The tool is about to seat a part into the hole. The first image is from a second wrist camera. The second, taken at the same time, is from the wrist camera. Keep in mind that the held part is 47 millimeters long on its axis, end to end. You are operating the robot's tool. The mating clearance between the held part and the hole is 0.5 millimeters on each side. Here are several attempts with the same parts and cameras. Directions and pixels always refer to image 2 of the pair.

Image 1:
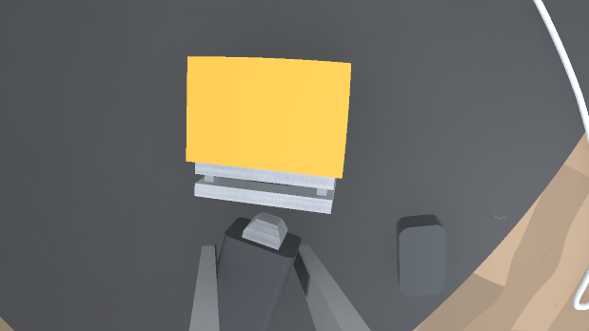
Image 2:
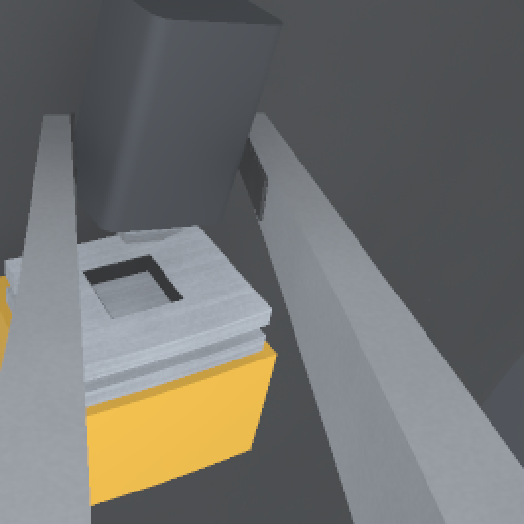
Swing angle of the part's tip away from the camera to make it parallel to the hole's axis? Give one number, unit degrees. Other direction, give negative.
+6
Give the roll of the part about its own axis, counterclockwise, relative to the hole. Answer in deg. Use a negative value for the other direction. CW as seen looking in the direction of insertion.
+1
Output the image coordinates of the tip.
[134, 231]
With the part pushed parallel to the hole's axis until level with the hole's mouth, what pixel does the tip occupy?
[130, 276]
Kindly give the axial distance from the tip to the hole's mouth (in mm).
12 mm

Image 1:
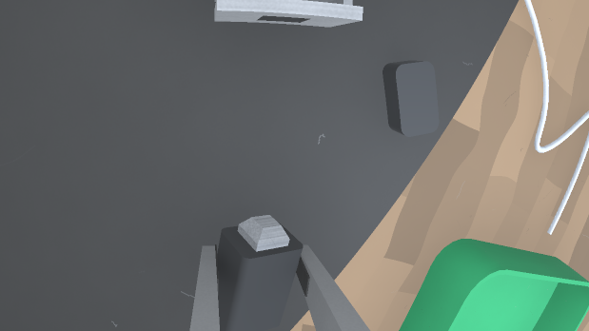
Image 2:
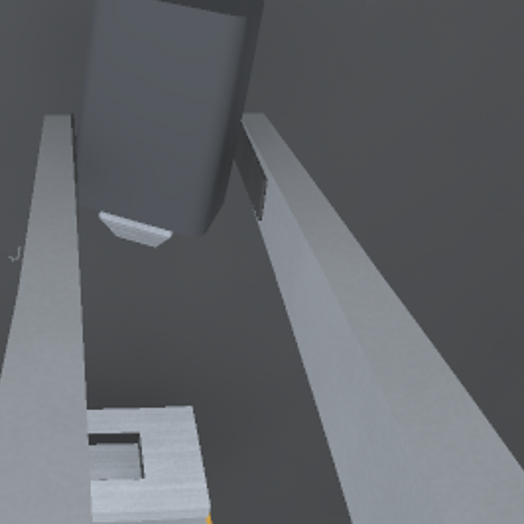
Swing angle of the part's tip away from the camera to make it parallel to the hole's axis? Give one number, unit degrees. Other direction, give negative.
+8
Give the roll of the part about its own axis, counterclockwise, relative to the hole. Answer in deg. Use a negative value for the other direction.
-25
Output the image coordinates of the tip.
[142, 233]
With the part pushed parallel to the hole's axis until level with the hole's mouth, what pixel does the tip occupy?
[123, 462]
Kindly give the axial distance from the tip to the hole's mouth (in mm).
70 mm

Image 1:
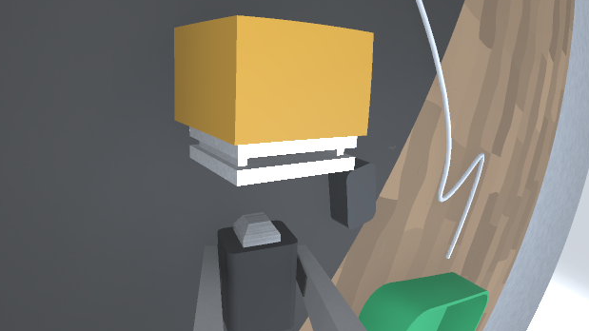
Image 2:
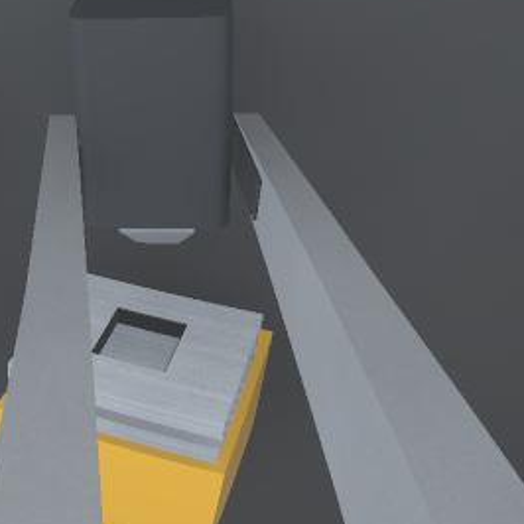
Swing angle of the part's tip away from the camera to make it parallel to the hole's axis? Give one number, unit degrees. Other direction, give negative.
+2
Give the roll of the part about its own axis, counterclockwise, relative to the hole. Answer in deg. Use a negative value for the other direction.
+14
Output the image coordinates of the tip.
[159, 231]
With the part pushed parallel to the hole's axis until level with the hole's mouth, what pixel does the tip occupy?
[152, 317]
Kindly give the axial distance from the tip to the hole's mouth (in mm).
22 mm

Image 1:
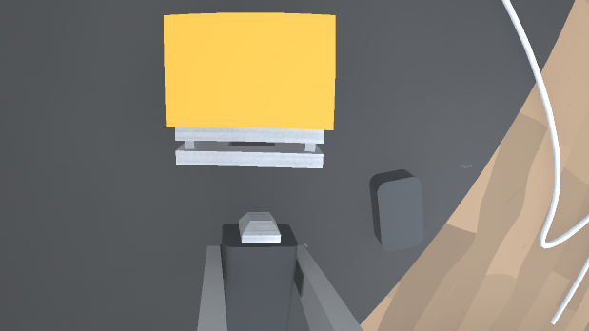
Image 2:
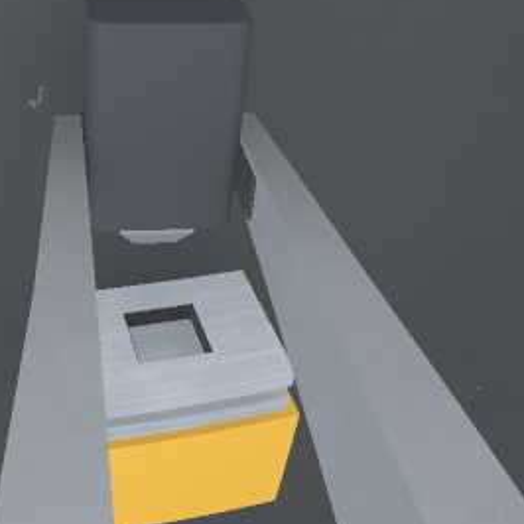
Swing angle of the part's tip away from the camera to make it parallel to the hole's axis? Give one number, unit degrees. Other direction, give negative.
+2
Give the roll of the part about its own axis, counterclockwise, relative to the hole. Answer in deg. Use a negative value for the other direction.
-8
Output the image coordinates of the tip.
[151, 231]
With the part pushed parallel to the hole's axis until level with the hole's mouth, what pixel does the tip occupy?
[146, 319]
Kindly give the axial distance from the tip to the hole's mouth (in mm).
24 mm

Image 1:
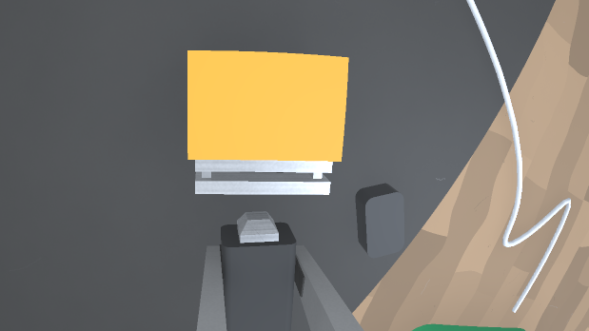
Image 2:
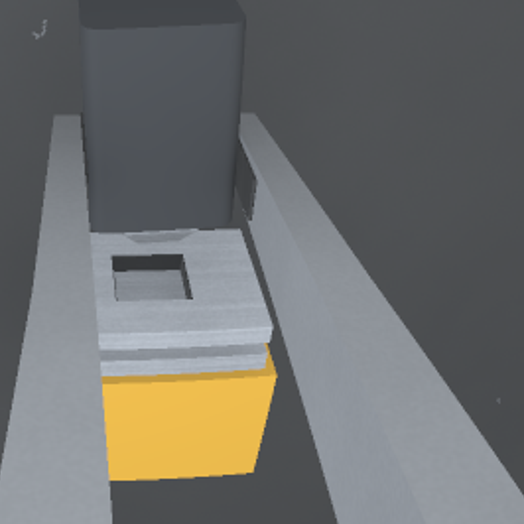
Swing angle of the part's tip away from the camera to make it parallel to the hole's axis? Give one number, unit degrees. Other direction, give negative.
-1
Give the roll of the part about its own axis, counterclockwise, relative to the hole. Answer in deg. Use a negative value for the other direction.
0
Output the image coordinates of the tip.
[156, 230]
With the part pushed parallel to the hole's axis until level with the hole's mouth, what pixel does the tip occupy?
[151, 283]
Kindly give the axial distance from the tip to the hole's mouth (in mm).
13 mm
